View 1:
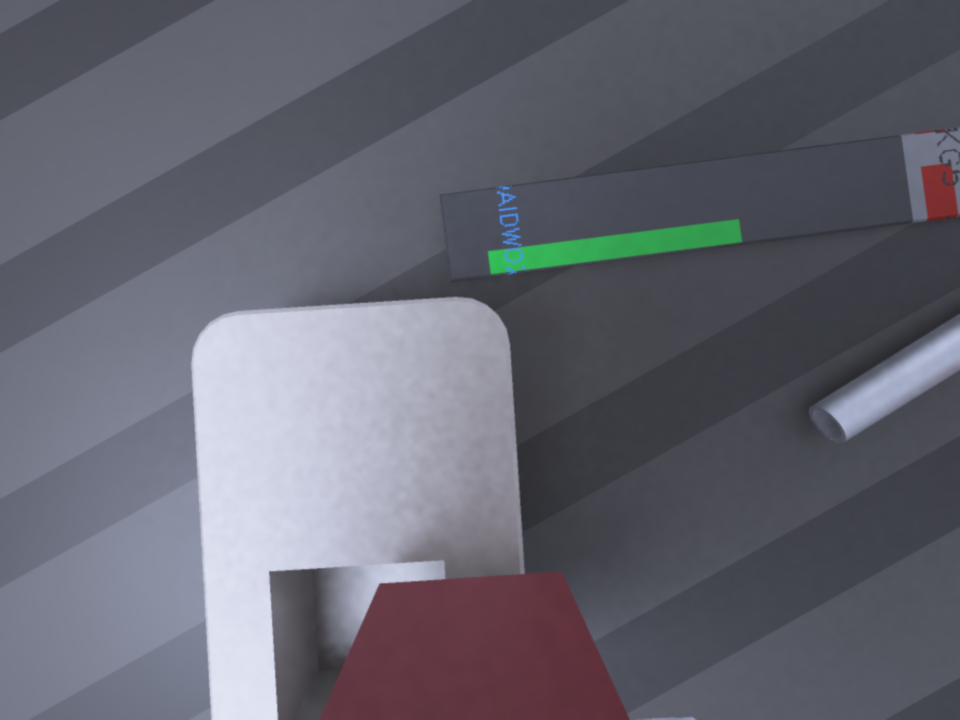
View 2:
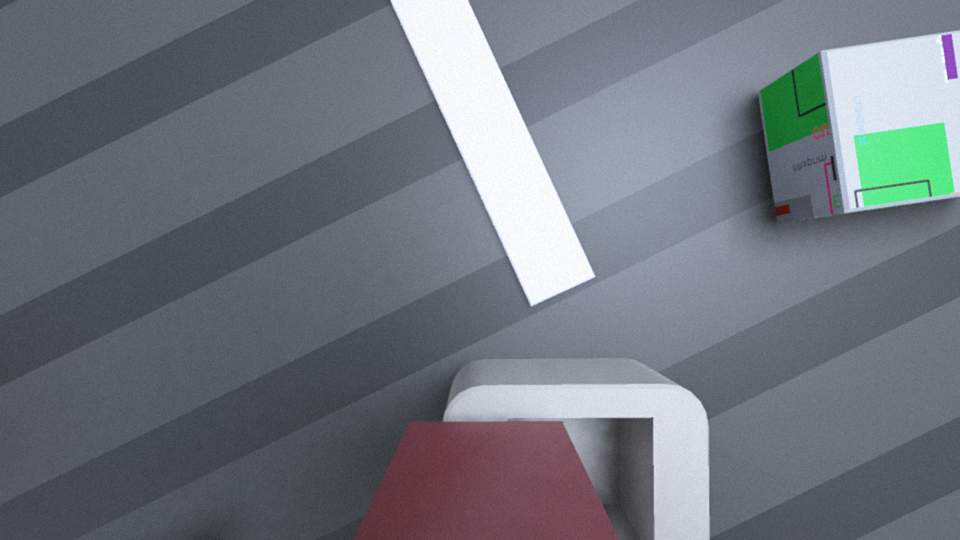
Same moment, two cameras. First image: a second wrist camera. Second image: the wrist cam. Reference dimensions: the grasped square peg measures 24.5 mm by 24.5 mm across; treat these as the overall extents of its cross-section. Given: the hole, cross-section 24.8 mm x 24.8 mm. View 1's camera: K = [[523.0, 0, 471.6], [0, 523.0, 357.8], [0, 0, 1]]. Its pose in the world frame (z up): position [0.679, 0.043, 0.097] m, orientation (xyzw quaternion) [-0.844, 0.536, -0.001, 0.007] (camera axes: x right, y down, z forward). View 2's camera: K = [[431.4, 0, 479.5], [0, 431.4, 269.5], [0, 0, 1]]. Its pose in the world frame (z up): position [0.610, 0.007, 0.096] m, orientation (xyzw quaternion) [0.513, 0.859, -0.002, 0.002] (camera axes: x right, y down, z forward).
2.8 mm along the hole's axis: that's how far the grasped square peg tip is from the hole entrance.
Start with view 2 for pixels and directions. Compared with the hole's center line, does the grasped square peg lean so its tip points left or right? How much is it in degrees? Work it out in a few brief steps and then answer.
Tip at (486, 493)
10 mm back along its center line: (486, 531)
If it were straight, that would be at (487, 530)
The difference has a component of 0.9 px left
At about 7.11 px/mm, that's 0.9 / 7.11 = 0.1 mm
Its tail end leans asin(0.1 / 10) = 1° that way, so its tip points right
So: right, 1°
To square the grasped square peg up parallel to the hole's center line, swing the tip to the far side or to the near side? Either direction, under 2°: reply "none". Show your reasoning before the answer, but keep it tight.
Tip at (486, 493)
10 mm back along its center line: (486, 531)
If it were straight, that would be at (487, 530)
The difference has a component of 1.1 px to the far side
At about 7.12 px/mm, that's 1.1 / 7.12 = 0.2 mm
Its tail end leans asin(0.2 / 10) = 1° that way, so its tip points to the near side
So: none
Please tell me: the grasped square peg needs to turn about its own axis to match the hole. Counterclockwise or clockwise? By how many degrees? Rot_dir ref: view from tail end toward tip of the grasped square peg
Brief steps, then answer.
Across its tip, its midline runs from (418, 493) to (555, 493)
Matched to the hole, that would run from (418, 493) to (555, 493)
So it's rolled about 0°
So: 0°
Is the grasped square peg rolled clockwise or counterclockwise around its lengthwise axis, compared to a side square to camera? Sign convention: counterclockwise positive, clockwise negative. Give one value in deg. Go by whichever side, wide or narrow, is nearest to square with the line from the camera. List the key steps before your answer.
Across its tip, its midline runs from (418, 493) to (555, 493)
Square to the camera, that would run from (418, 492) to (555, 493)
So it's rolled about 0°
So: 0
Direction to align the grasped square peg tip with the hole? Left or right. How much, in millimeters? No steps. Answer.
right, 15.4 mm
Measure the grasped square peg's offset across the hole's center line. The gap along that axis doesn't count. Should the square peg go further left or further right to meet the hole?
right
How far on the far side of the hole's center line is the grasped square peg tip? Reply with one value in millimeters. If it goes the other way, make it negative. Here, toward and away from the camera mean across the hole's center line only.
-4.6
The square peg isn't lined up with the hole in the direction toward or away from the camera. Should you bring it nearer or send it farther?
Farther
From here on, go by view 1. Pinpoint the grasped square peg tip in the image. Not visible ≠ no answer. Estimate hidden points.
(476, 666)
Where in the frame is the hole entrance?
(361, 654)
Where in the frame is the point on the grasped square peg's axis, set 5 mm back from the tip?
(476, 688)
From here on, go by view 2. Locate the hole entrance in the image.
(581, 490)
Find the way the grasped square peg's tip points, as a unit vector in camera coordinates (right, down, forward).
[0.01, -0.02, 1.00]
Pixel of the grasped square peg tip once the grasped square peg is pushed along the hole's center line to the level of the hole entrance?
(486, 484)
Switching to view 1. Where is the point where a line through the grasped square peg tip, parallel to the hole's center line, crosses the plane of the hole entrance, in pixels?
(476, 654)
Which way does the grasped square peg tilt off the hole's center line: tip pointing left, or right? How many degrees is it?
0°
